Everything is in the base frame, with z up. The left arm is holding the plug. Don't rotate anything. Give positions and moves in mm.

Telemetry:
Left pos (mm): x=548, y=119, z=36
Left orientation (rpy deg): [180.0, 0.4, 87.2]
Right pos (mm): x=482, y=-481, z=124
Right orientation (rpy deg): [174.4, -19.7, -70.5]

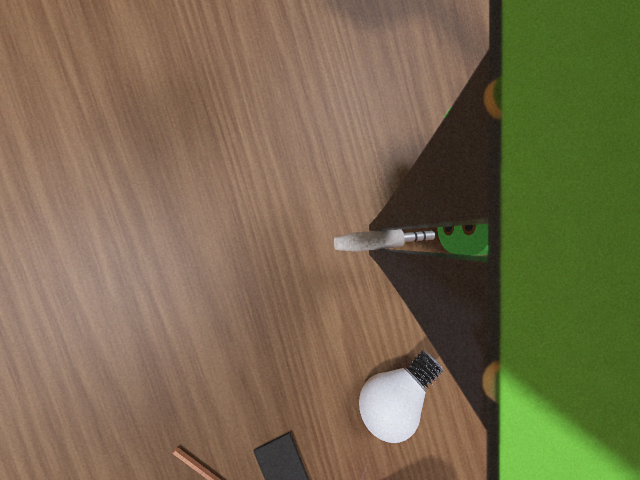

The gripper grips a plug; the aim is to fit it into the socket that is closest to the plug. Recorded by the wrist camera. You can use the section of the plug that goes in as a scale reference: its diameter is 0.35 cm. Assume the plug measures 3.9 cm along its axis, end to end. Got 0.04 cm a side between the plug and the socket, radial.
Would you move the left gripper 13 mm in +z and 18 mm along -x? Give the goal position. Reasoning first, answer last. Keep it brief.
Now at x=548, y=119, z=36
Move by x=-18, y=0, z=13
x: 548 - 18 = 530
y: 119 + 0 = 119
z: 36 + 13 = 49
Final answer: x=530, y=119, z=49
